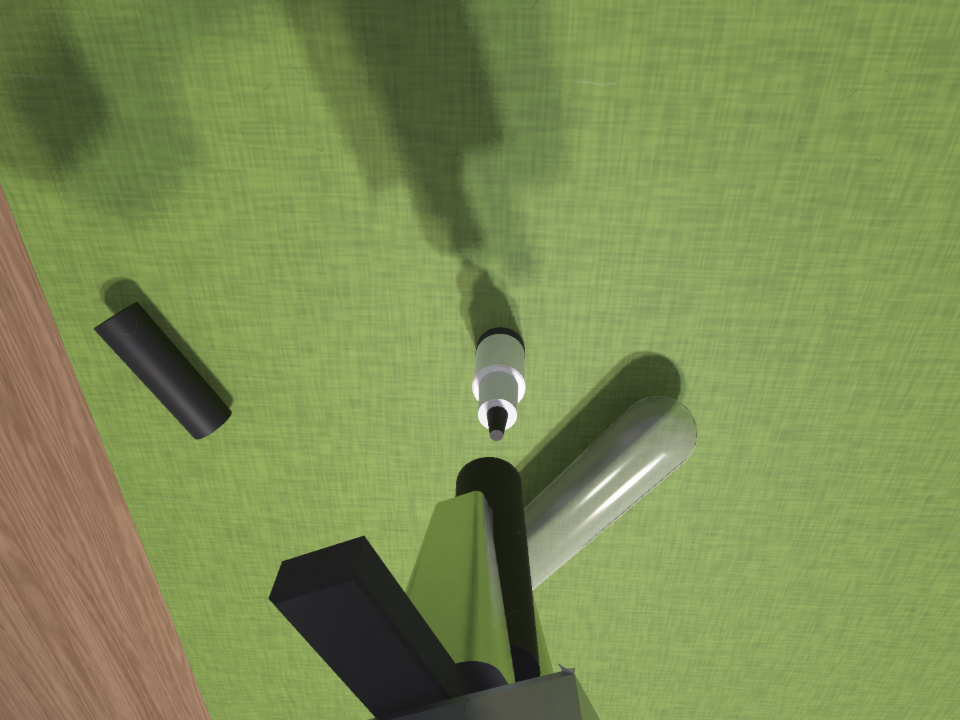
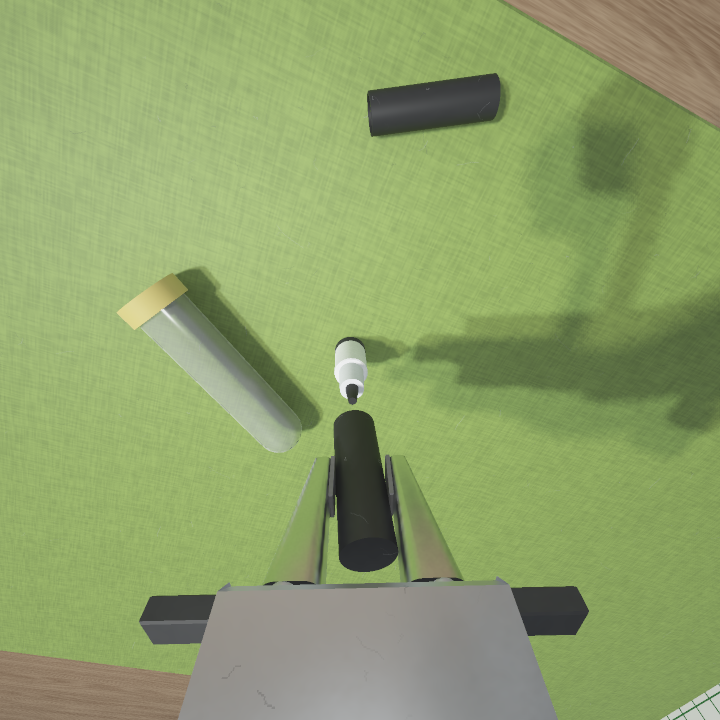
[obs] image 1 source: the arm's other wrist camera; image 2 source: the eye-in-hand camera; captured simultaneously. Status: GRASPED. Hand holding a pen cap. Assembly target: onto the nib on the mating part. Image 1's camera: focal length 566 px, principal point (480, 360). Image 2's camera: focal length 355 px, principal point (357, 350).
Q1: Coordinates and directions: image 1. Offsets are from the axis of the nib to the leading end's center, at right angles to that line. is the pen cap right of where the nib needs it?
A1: no
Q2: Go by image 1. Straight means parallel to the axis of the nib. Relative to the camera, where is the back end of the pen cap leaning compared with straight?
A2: Toward the camera
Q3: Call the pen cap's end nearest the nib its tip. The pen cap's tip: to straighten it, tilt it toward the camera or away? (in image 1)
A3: Toward, by 4.1°.
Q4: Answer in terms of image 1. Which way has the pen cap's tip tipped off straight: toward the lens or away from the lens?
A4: Away from the lens, by 4.1°.
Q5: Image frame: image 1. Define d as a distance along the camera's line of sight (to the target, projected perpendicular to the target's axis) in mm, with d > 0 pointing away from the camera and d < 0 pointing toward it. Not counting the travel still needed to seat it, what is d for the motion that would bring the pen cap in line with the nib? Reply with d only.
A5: -0.6
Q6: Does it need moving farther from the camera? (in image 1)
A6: No.
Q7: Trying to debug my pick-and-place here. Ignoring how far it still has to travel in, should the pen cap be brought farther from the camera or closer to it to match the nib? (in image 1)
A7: Closer
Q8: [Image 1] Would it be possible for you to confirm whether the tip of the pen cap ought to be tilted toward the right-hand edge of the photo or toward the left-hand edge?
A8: It ought to be tilted toward the right-hand edge.
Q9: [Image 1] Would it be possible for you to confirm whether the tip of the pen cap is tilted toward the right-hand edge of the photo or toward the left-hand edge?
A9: It is tilted toward the left-hand edge.
